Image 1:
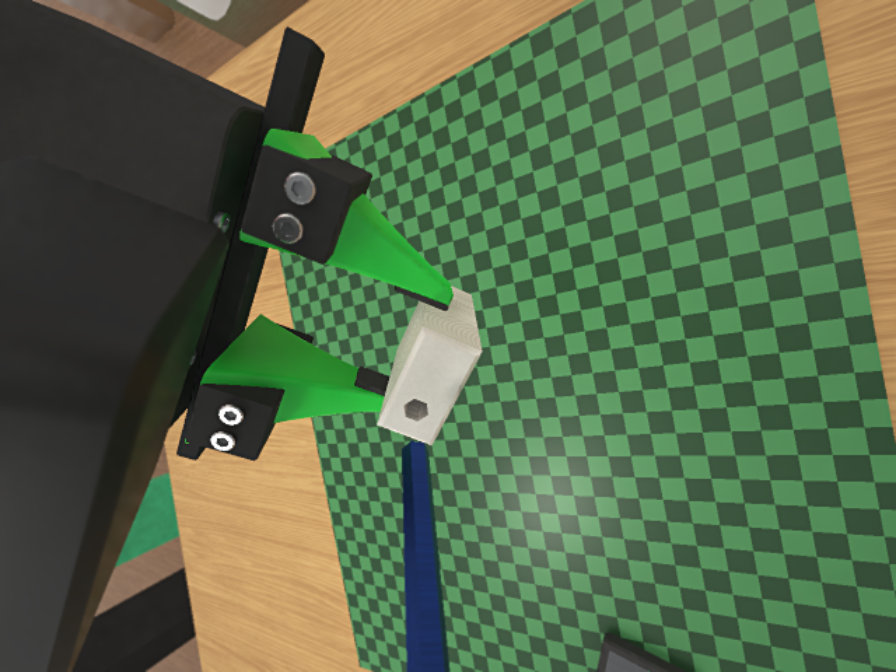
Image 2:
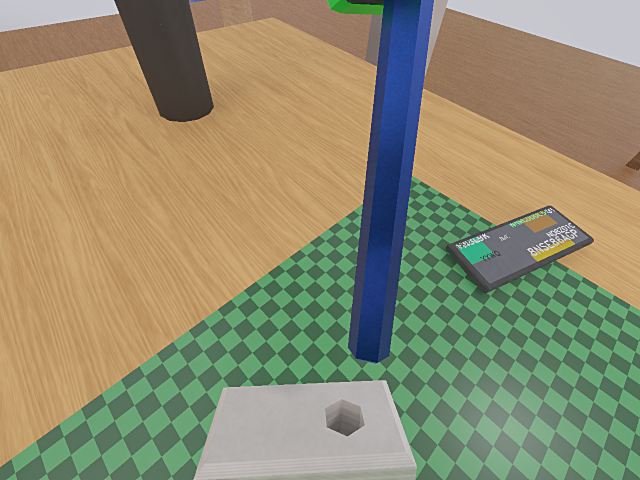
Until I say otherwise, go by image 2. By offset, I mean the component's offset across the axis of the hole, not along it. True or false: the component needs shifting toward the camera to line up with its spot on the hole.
True
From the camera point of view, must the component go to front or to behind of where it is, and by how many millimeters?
To front, 2.6 mm
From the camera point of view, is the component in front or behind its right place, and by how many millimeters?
Behind, 2.6 mm
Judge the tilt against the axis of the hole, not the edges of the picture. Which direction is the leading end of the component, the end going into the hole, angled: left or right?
left
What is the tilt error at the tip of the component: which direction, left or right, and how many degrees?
Left, 3°
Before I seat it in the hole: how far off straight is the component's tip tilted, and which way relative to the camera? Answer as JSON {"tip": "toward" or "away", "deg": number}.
{"tip": "toward", "deg": 11}
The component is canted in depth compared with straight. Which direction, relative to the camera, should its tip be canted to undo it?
Away from the camera
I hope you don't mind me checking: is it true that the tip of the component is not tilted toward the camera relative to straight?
No
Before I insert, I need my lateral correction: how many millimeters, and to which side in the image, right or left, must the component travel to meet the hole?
3.0 mm, left
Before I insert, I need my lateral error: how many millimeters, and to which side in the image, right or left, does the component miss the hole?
3.0 mm, right
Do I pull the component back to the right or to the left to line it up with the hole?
left
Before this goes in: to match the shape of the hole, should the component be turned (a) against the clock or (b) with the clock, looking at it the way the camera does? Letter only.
b
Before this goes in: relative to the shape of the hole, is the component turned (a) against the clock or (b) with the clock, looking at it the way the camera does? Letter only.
a
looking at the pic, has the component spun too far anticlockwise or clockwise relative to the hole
anticlockwise
